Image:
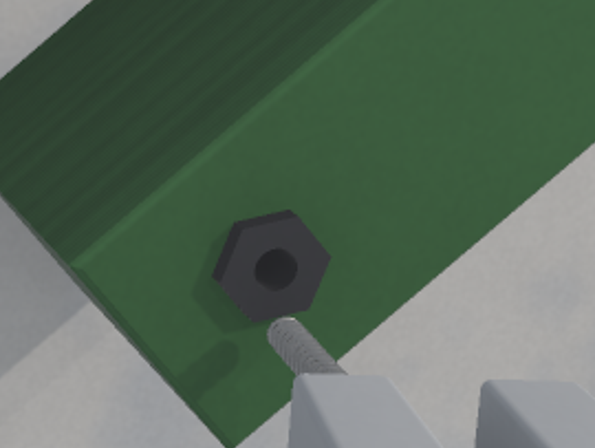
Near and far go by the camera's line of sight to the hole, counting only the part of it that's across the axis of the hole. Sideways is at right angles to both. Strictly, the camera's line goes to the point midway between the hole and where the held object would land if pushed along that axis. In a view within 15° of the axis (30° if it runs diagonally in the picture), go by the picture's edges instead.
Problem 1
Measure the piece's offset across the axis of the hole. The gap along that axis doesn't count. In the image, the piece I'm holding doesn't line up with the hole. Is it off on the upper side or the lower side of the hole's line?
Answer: lower

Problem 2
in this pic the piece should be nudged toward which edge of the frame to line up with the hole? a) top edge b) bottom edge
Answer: a

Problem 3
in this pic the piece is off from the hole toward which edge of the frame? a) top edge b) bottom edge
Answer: b

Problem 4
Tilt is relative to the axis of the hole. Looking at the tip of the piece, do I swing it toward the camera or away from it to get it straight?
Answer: Toward

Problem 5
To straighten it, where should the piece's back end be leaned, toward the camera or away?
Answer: It should be leaned away from the camera.

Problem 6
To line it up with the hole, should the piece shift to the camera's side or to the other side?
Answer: the camera's side
